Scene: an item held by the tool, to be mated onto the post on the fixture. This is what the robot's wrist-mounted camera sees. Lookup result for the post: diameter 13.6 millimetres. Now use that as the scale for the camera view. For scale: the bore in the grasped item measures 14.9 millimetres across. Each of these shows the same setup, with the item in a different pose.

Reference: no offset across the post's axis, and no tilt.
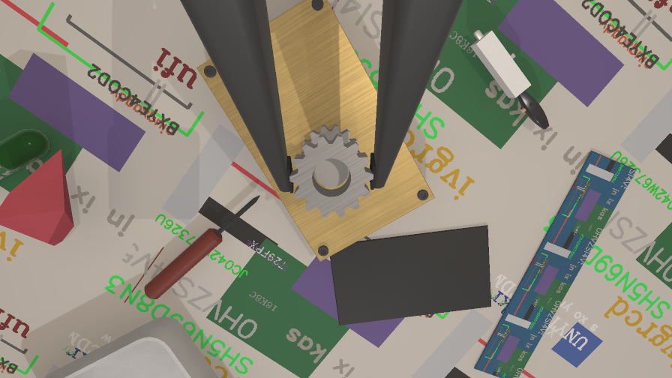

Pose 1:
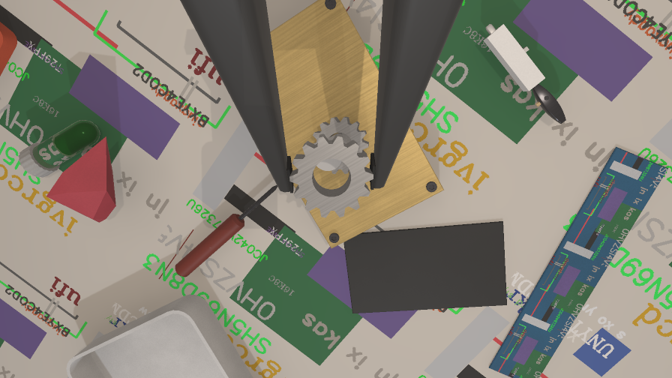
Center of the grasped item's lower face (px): (331, 171)

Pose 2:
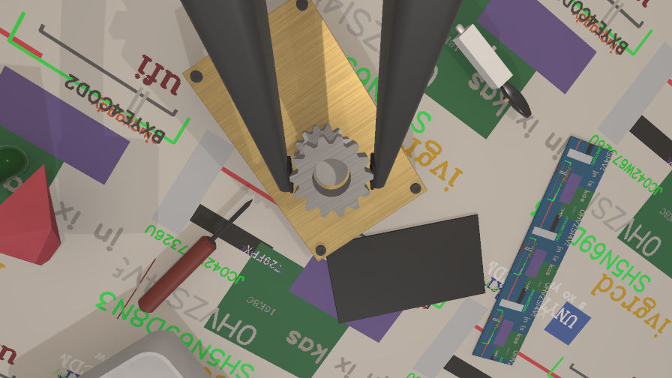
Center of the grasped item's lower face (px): (331, 171)

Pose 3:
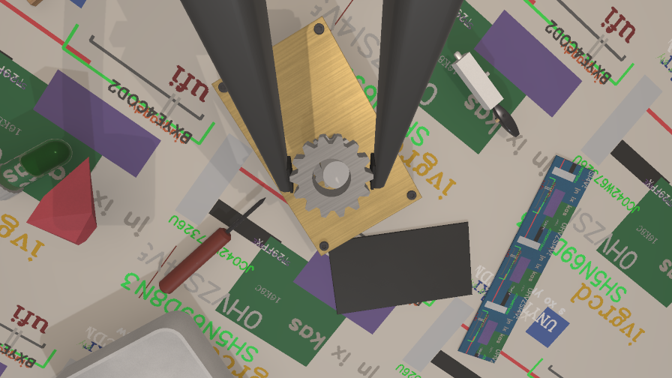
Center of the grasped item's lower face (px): (331, 171)

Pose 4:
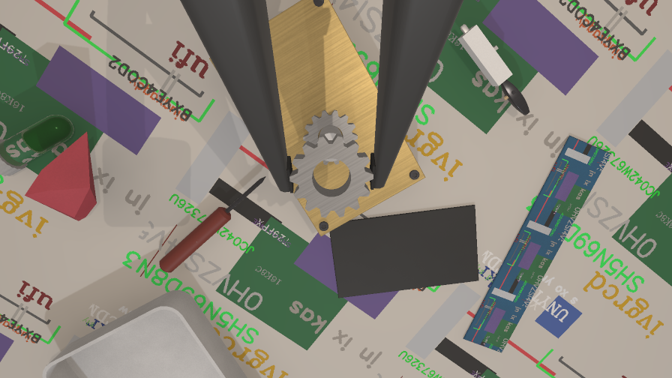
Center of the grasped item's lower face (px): (331, 171)

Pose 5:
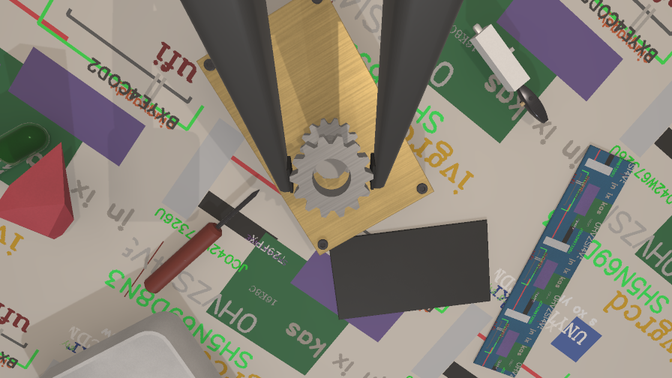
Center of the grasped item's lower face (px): (331, 171)

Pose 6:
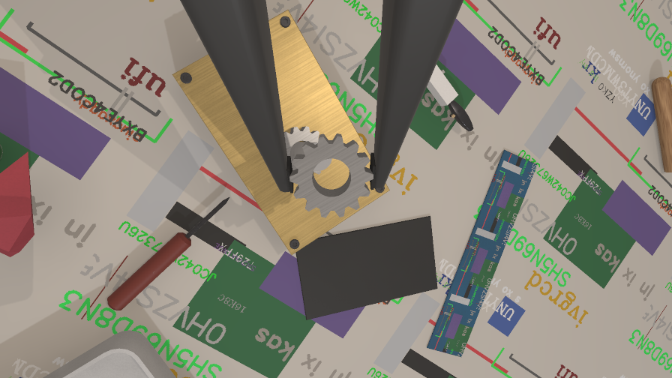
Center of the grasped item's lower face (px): (331, 171)

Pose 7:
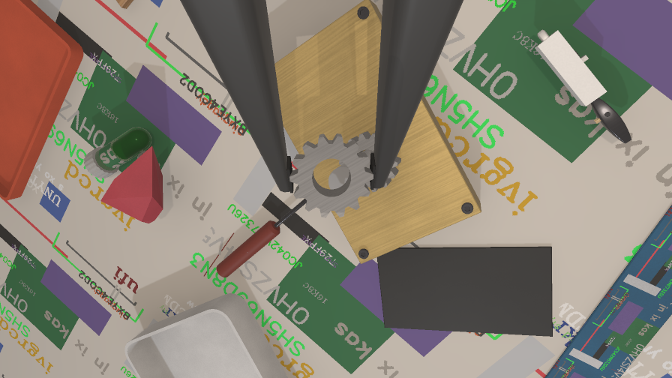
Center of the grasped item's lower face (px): (331, 171)
